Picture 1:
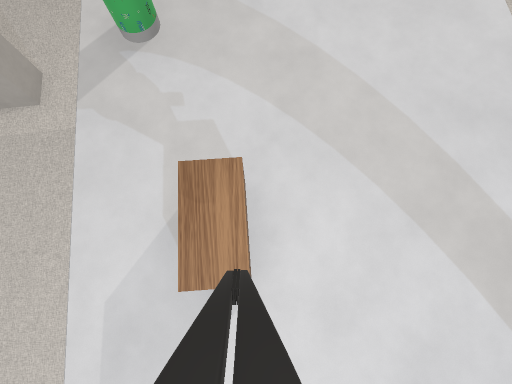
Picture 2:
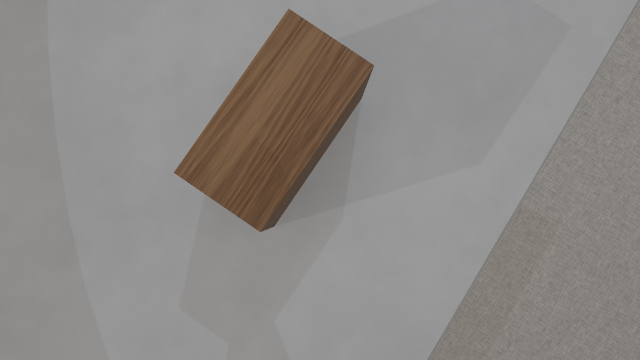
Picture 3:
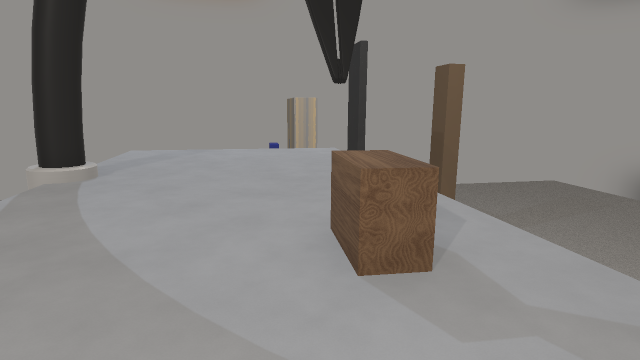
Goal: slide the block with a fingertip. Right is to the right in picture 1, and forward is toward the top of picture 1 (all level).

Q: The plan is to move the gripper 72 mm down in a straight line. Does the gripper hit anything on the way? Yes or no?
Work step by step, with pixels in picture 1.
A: Path of the gripper's tip: (237, 276) to (243, 275)
Height above the table: 130 mm to 57 mm
After 58 mm, a finger hits the block at (240, 280).
Answer: Yes
